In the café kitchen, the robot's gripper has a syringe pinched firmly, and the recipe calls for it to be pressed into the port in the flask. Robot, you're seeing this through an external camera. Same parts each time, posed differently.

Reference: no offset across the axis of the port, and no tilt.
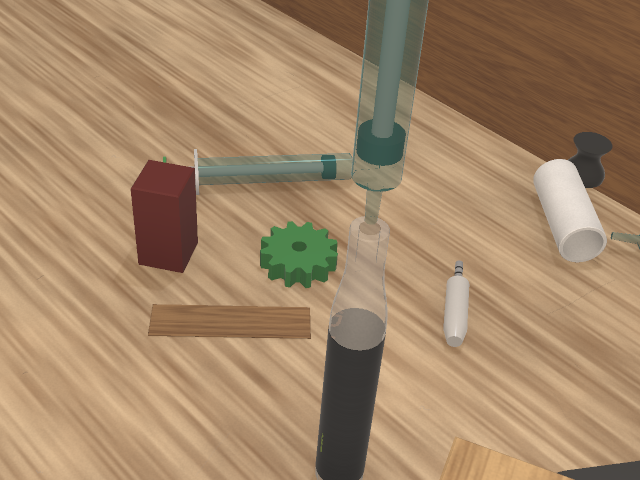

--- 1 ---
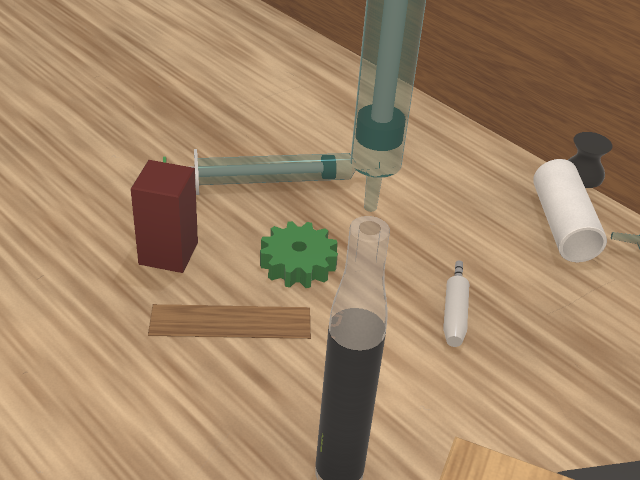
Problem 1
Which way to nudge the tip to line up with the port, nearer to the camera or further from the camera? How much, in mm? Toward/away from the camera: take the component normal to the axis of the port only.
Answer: nearer, 0.3 mm

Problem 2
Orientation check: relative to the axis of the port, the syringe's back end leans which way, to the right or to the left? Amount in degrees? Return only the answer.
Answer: 0°

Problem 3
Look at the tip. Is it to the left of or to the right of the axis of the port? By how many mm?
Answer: left, 0.5 mm

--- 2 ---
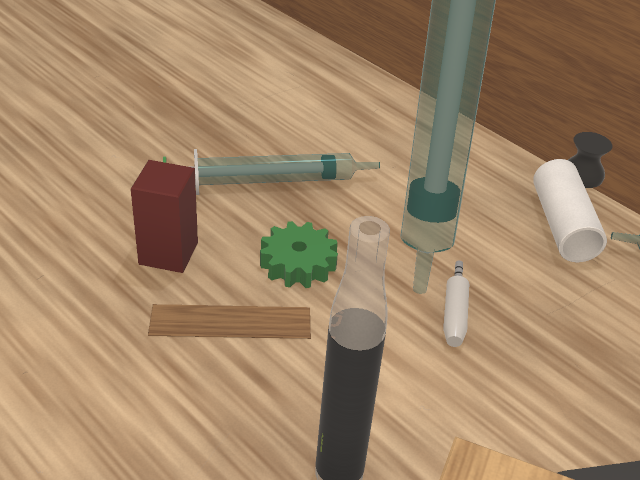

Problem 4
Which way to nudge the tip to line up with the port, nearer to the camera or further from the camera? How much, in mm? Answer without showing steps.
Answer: further, 21.6 mm

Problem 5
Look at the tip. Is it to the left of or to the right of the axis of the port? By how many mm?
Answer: right, 15.3 mm

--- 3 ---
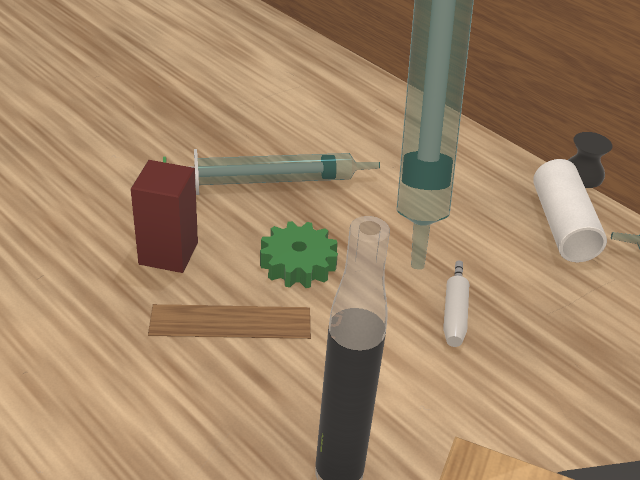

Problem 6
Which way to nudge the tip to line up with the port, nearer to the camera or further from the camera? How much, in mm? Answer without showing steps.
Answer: further, 16.4 mm

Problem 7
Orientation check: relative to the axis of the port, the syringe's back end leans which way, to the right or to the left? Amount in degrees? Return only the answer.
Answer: left, 3°

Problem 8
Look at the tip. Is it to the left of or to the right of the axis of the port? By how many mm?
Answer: right, 13.9 mm

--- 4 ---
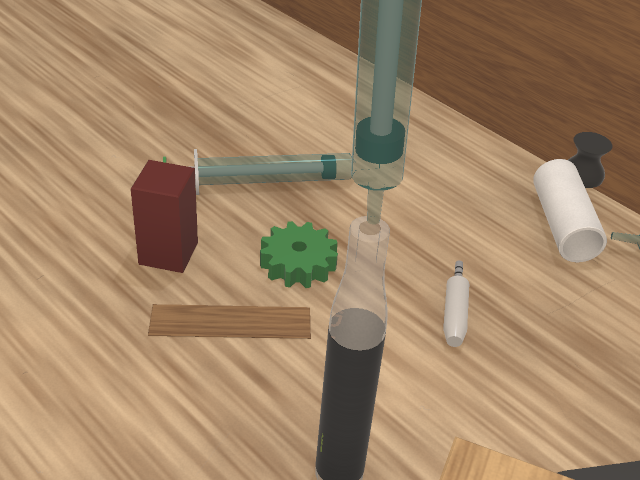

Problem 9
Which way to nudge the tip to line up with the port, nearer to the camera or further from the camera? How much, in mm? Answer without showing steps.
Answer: further, 3.9 mm

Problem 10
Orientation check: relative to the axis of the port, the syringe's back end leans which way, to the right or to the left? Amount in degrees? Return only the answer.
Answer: left, 2°

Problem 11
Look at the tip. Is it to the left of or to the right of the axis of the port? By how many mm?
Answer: right, 0.7 mm

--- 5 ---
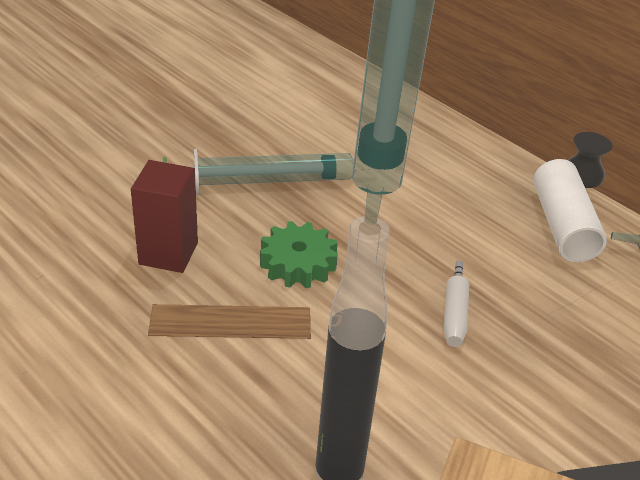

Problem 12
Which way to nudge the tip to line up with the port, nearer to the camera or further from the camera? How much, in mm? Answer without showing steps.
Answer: nearer, 1.4 mm

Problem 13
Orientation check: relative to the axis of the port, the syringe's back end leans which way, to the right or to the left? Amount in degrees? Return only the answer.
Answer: right, 1°

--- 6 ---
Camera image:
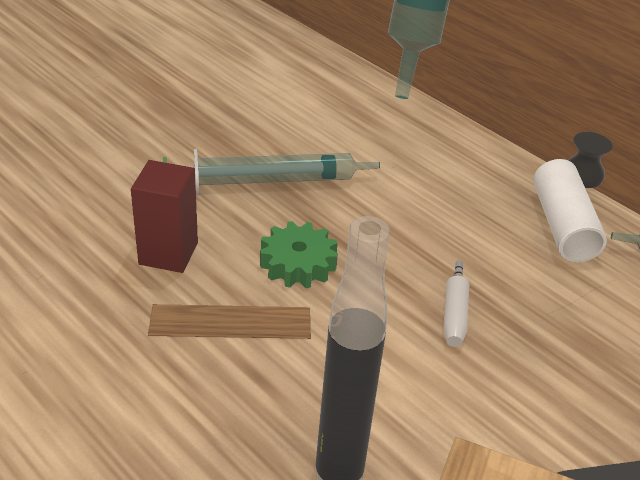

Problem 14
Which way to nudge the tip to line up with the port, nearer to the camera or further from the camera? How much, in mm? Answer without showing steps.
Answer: nearer, 10.1 mm

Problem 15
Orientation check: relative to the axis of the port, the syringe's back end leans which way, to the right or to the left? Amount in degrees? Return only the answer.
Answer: right, 4°

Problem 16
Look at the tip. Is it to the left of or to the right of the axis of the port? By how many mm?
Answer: right, 3.7 mm
